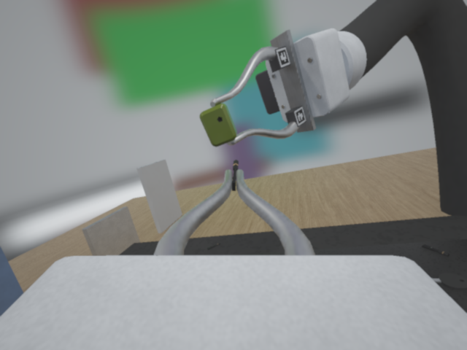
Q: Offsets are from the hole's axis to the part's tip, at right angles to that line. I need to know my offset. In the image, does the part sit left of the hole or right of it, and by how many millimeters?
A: Right of it, 11.9 mm
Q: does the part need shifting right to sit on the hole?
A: no
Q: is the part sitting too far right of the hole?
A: yes
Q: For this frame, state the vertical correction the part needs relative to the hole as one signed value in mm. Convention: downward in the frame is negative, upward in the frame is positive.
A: +30.8 mm
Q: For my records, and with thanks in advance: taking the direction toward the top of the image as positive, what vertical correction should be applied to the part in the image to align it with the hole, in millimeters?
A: +30.8 mm
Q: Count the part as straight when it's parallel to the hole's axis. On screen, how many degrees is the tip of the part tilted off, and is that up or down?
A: 14°, up
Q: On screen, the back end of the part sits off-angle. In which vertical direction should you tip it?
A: Up
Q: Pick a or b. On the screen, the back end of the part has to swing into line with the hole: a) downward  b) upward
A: b
